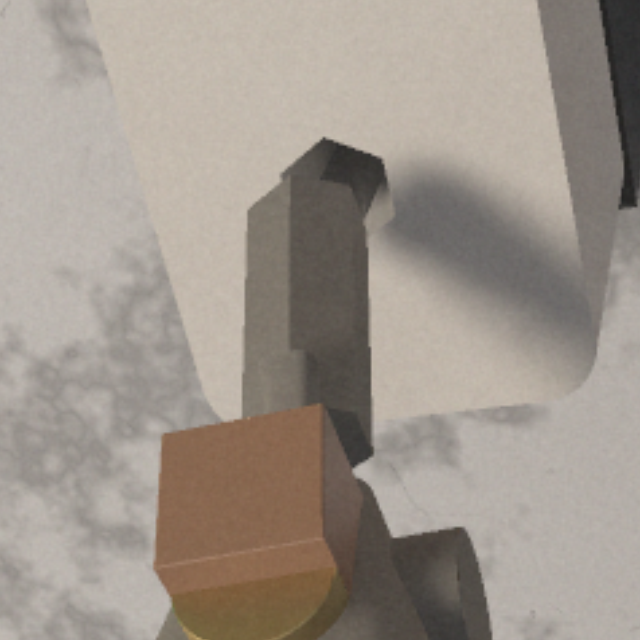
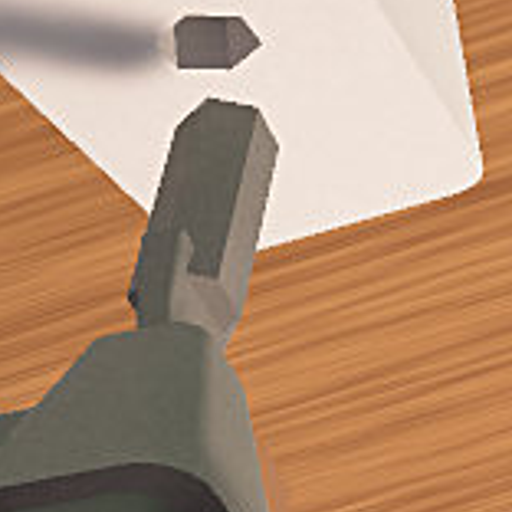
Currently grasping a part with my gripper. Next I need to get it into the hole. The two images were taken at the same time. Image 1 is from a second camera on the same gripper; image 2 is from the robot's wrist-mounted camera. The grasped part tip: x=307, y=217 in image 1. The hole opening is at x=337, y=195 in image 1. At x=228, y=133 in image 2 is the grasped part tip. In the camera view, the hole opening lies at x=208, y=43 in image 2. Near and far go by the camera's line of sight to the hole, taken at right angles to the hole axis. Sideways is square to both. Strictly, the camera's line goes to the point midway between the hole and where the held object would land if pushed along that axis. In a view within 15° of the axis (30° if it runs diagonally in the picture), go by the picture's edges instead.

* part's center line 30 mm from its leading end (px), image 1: x=307, y=546
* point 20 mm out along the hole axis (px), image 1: x=283, y=311
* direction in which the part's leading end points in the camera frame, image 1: [0.00, -0.81, 0.59]
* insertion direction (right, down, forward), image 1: [0.20, -0.56, 0.80]
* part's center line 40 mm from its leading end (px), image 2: x=137, y=488
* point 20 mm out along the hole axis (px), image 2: x=229, y=237
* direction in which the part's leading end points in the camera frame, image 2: [-0.02, -0.69, 0.73]
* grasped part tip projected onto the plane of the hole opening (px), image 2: x=220, y=53
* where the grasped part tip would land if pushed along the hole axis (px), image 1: x=329, y=171

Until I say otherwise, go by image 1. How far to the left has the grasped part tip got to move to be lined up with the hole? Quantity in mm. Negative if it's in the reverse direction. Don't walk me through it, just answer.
-1.3

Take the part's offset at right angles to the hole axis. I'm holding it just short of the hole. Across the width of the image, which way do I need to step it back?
To the right.

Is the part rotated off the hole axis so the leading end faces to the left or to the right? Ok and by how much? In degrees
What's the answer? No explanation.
left, 17°

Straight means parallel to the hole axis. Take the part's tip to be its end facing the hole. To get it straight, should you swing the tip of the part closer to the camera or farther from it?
farther

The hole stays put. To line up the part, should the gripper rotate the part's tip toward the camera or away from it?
Rotate the tip 14° away from the camera.

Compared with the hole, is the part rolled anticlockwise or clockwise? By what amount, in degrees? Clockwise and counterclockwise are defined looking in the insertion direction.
0°

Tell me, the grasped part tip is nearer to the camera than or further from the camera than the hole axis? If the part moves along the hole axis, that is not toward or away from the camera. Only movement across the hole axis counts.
nearer

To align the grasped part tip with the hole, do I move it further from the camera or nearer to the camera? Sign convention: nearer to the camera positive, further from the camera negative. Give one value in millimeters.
-1.4

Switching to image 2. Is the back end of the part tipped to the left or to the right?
left

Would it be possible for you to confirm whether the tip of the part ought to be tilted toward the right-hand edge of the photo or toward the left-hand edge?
It ought to be tilted toward the left-hand edge.
